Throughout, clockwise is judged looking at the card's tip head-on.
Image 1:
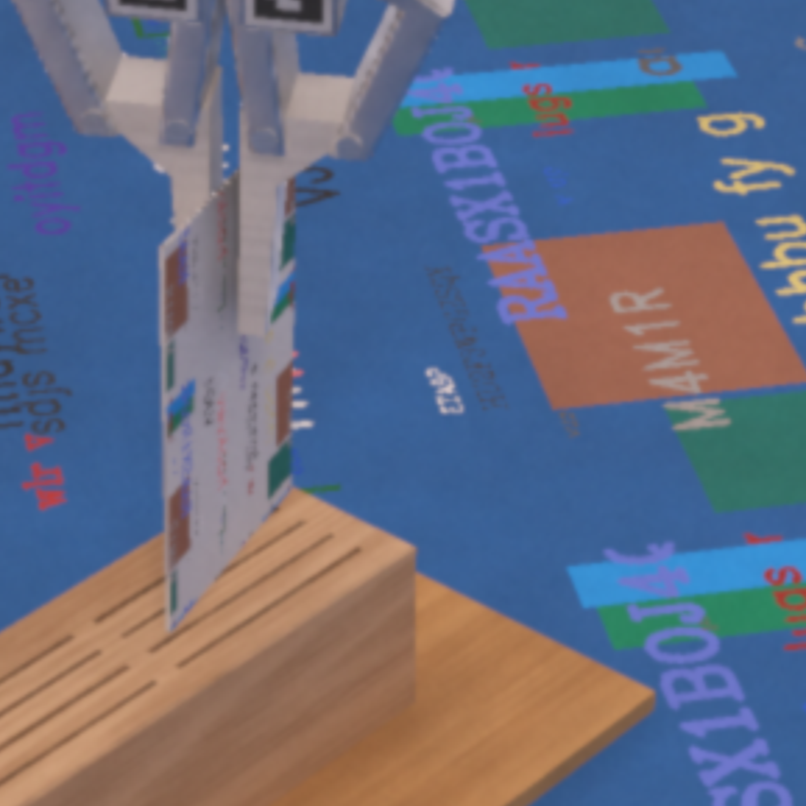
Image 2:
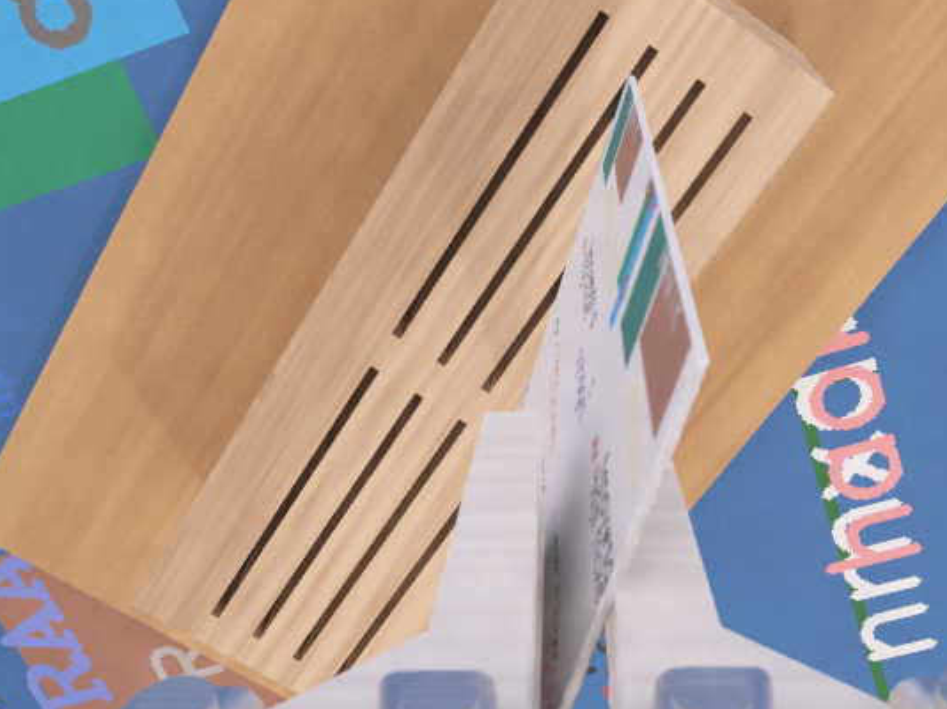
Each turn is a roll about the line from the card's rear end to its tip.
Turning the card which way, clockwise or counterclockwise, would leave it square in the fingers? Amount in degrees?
18° clockwise

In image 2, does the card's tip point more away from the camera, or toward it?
away
